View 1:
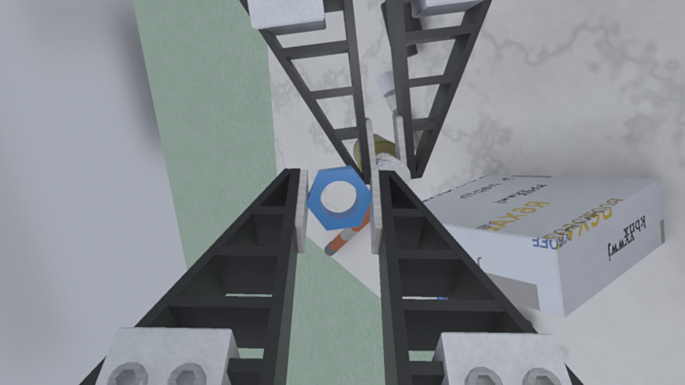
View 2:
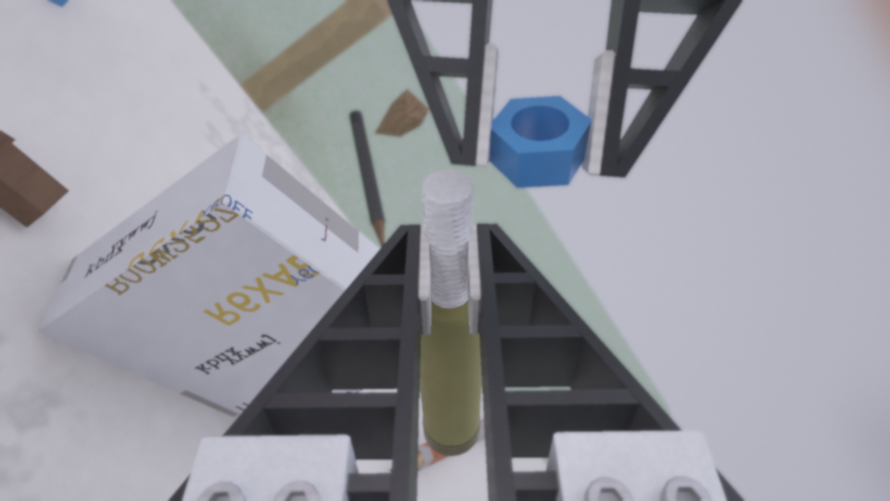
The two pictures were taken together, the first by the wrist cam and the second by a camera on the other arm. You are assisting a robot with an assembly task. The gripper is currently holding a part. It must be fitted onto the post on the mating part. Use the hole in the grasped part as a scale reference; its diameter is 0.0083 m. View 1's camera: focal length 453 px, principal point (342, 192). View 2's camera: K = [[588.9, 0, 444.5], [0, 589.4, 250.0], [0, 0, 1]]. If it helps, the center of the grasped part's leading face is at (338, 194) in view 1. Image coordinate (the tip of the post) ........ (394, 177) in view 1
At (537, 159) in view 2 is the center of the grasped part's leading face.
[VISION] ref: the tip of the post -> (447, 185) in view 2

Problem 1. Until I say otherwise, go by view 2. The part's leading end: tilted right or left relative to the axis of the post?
right
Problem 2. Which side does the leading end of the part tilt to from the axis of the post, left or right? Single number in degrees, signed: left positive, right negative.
-3
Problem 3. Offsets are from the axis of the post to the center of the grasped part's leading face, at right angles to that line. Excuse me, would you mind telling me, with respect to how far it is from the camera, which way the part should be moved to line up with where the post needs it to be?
Nearer the camera
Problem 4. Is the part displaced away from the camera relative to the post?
Yes
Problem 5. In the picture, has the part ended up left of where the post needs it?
No
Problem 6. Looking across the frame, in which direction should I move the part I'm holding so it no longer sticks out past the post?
To the left.
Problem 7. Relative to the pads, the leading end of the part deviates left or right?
right
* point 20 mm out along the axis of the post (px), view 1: (406, 191)
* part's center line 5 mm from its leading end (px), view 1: (339, 198)
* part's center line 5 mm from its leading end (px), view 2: (539, 132)
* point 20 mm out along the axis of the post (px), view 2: (446, 68)
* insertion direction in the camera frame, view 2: [0.01, 0.66, 0.75]
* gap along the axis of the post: 3 mm
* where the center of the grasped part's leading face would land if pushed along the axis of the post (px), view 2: (535, 175)
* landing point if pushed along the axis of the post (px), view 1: (338, 192)
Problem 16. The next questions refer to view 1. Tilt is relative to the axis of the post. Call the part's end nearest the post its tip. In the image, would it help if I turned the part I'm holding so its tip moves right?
Yes
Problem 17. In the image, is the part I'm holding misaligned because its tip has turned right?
No
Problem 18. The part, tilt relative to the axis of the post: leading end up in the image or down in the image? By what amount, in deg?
0°
